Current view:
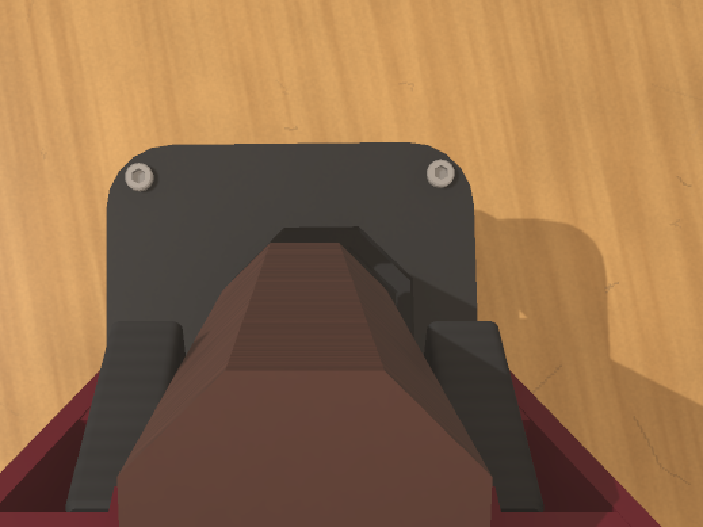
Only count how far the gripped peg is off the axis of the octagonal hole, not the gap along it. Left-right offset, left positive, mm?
3.1 mm
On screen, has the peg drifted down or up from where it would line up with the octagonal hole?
Down
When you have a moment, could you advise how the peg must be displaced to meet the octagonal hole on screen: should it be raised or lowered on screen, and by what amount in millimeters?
Raised, 1.6 mm
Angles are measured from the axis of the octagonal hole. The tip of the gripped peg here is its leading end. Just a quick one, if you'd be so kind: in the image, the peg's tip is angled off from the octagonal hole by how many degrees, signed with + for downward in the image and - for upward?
-15°
